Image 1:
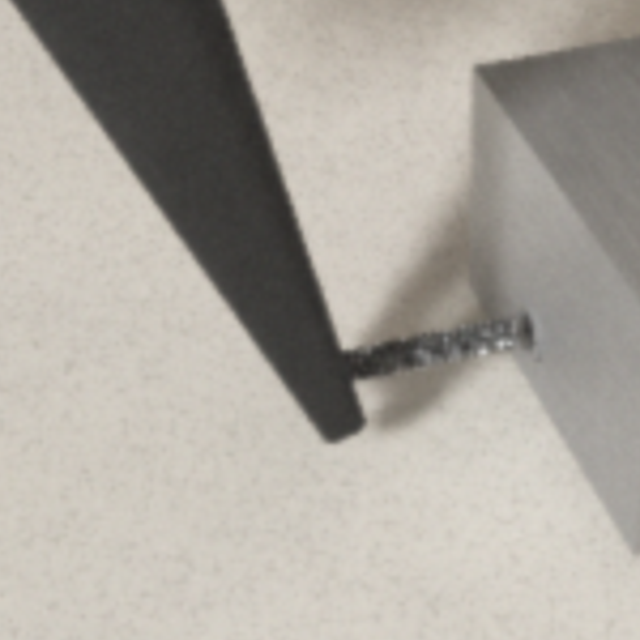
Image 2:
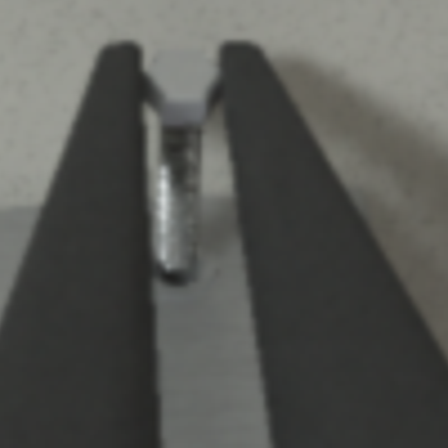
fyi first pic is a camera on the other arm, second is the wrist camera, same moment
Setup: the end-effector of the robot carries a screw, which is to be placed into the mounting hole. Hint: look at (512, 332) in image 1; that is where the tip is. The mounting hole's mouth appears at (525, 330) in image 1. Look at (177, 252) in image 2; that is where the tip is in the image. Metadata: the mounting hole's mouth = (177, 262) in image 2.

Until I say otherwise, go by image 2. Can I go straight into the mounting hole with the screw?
Yes. It's lined up and straight, so slide it straight in.
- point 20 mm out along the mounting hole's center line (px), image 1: (413, 357)
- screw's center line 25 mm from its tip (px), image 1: (368, 362)
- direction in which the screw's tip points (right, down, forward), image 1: [0.91, -0.17, 0.38]
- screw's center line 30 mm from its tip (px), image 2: (181, 103)
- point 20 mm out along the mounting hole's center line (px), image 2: (176, 165)
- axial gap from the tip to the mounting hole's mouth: 2.4 mm
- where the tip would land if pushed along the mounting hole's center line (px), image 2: (177, 263)
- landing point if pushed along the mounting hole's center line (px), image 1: (525, 329)
